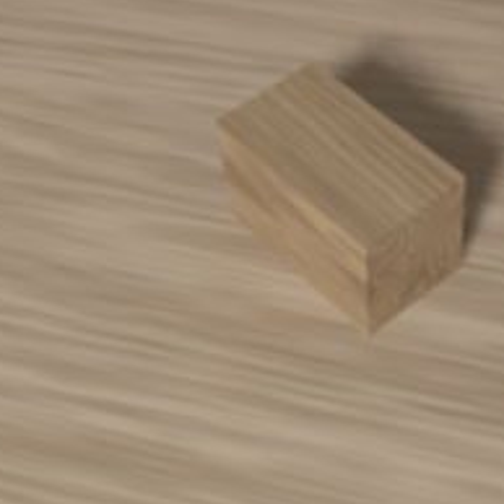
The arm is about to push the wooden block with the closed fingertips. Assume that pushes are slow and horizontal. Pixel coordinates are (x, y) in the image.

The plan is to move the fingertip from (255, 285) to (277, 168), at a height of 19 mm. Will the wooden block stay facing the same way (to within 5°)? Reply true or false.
false
